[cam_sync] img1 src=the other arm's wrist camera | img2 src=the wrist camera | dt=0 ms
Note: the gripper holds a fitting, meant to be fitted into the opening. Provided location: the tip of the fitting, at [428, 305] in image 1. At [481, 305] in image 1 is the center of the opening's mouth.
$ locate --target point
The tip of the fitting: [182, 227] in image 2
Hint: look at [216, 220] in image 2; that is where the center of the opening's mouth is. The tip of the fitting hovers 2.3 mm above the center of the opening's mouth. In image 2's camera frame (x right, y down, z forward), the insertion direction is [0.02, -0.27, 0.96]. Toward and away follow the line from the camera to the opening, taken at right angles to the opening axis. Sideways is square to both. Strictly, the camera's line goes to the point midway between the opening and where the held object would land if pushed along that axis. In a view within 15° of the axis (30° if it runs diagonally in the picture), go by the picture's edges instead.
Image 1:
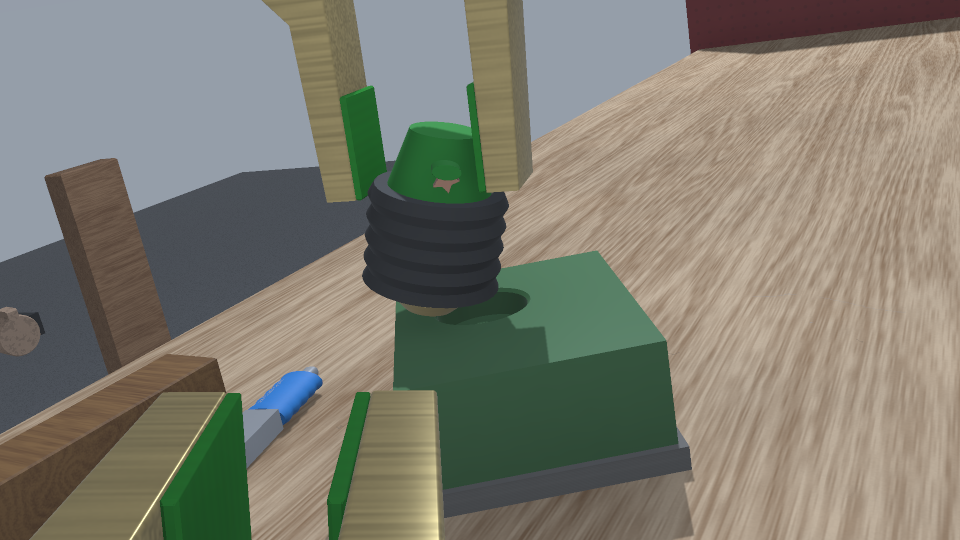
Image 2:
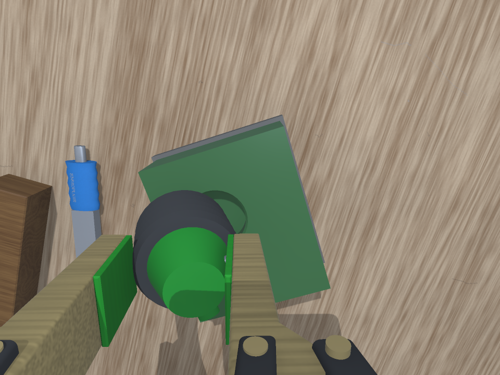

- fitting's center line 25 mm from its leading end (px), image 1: [435, 226]
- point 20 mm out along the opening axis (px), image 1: [469, 241]
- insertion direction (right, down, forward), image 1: [0.17, 0.94, 0.30]
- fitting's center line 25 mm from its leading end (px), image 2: [186, 251]
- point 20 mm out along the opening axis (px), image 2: [210, 238]
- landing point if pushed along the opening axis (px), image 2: [183, 225]
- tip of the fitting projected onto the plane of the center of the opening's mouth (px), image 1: [429, 312]
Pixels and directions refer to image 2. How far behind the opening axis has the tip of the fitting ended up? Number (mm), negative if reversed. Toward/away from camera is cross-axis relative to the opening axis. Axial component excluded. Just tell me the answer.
9
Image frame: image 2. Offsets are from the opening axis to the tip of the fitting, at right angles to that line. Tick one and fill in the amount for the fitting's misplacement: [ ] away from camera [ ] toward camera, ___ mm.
Away from camera, 9 mm
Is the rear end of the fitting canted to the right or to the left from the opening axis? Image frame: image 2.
right
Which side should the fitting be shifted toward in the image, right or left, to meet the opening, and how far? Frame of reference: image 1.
Right, 15 mm
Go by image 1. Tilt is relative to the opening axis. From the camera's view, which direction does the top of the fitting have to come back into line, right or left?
Left
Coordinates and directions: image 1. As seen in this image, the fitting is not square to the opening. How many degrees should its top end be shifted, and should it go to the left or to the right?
16 degrees, to the left
